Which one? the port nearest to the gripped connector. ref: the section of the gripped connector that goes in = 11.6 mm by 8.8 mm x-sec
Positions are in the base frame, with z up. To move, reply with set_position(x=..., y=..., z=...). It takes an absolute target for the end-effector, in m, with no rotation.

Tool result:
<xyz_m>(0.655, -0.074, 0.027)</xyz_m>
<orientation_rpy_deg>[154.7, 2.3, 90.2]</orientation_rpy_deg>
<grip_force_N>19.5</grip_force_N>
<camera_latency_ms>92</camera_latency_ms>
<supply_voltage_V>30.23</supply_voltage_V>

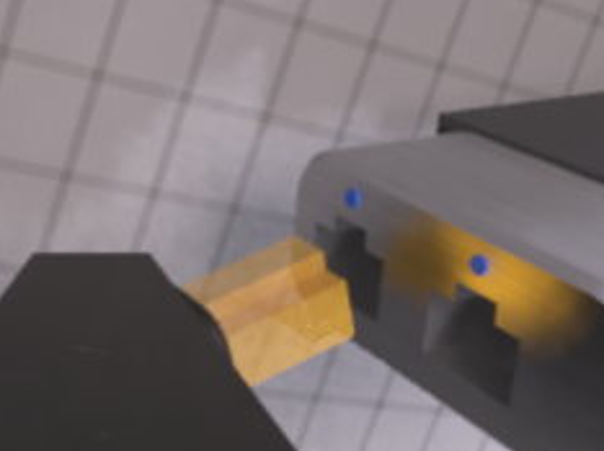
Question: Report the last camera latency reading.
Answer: 92 ms
